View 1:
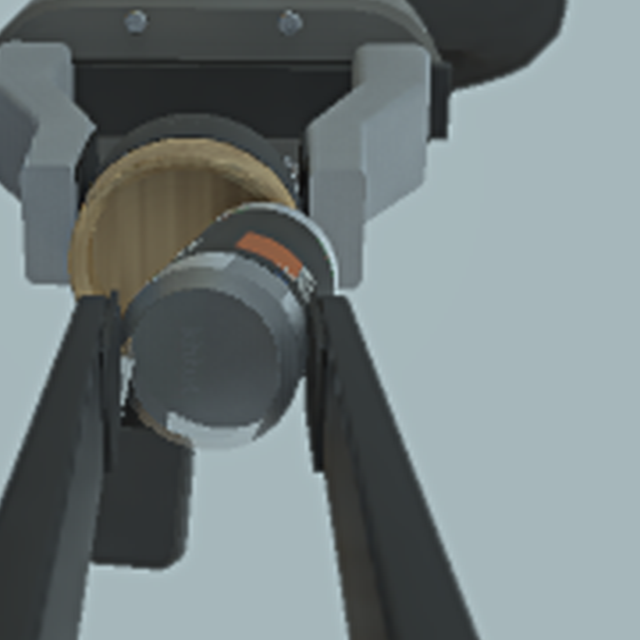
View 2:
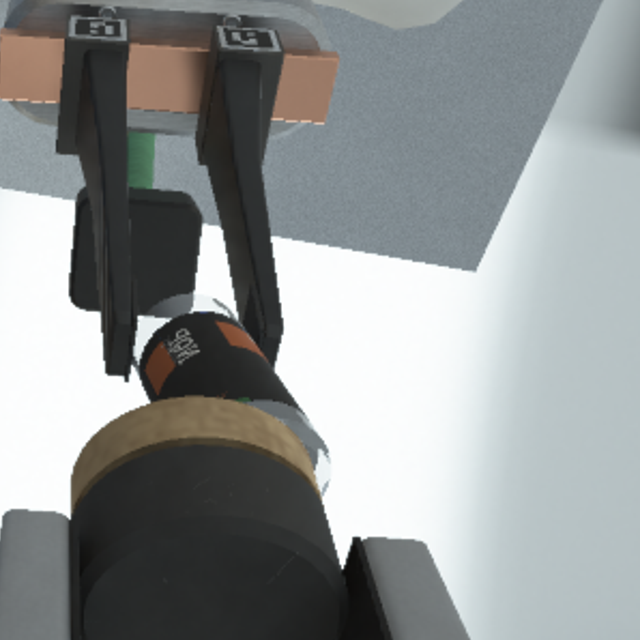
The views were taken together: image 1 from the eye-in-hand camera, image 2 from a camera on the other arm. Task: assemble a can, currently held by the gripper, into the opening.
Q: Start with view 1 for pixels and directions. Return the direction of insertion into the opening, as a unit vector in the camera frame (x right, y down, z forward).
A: [0.04, -0.32, 0.95]

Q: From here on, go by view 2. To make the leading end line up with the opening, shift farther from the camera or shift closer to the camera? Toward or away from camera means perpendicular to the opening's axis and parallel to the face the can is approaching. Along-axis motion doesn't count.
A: Closer

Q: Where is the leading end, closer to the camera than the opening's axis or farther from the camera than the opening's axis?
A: Farther

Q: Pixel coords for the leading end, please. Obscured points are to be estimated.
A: (268, 486)

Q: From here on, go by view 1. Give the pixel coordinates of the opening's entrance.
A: (186, 269)

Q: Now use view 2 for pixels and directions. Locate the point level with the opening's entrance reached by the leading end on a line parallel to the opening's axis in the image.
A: (270, 496)

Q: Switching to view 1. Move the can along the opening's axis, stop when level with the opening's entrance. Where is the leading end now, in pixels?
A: (266, 265)

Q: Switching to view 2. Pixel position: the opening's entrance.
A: (190, 487)

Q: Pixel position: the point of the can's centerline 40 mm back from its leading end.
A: (192, 356)

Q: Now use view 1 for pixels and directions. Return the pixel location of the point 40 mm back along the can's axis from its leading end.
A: (213, 348)

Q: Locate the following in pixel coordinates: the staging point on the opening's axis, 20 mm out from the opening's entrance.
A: (177, 327)

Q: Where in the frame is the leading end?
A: (266, 271)

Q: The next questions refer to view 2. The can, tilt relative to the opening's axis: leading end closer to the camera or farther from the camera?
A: Closer

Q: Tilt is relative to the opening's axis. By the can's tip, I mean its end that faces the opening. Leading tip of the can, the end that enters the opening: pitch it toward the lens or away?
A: Away

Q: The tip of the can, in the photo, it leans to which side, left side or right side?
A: right

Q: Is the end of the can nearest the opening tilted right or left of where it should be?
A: right

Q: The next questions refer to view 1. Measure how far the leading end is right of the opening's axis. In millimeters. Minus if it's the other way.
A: 12

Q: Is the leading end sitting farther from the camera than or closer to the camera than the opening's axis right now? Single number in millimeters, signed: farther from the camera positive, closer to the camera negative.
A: -1

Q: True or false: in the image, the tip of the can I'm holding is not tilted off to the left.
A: True

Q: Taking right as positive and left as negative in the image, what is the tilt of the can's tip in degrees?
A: 10°
